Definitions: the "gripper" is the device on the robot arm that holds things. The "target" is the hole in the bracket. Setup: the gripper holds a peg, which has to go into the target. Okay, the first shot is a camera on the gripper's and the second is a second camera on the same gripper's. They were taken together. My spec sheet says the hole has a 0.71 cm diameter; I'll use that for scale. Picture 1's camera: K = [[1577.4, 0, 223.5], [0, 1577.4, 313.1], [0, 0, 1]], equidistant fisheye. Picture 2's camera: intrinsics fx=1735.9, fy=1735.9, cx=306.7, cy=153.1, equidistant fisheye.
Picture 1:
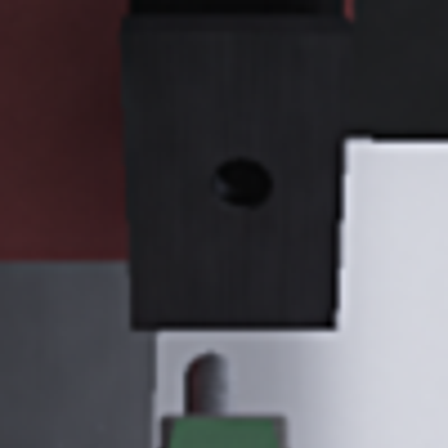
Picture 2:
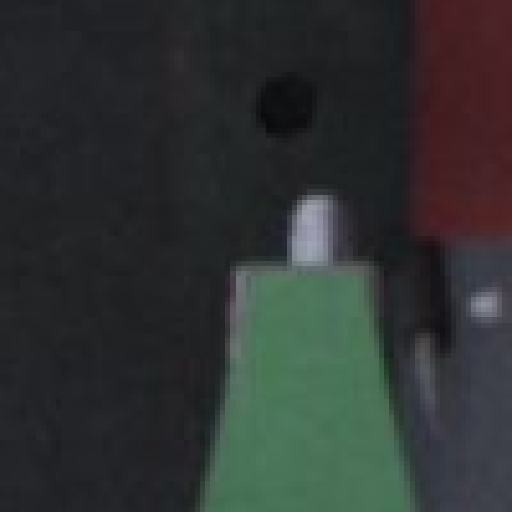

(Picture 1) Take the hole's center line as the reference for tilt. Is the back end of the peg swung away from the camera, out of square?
No
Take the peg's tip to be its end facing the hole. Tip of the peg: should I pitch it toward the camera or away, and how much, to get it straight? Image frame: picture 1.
Toward, 10°
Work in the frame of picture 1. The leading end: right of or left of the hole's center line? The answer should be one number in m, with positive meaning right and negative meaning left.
-0.0033
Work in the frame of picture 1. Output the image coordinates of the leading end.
(210, 375)
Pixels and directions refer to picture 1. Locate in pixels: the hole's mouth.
(241, 185)
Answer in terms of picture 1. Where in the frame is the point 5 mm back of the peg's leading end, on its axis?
(210, 397)
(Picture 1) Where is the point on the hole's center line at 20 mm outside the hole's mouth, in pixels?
(241, 271)
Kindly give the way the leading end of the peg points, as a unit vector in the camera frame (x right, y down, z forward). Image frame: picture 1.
[0.00, -0.43, 0.90]
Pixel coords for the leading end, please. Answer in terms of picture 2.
(322, 221)
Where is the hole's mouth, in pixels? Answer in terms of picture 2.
(288, 108)
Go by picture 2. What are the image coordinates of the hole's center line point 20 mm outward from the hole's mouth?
(288, 153)
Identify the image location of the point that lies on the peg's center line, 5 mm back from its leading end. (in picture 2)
(322, 246)
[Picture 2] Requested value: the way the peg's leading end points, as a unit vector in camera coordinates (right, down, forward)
[0.00, -0.43, 0.90]
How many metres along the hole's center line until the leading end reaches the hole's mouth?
0.0412 m
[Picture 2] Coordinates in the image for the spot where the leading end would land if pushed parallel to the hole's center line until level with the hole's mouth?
(316, 114)
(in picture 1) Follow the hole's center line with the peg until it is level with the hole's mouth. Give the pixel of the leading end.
(215, 179)
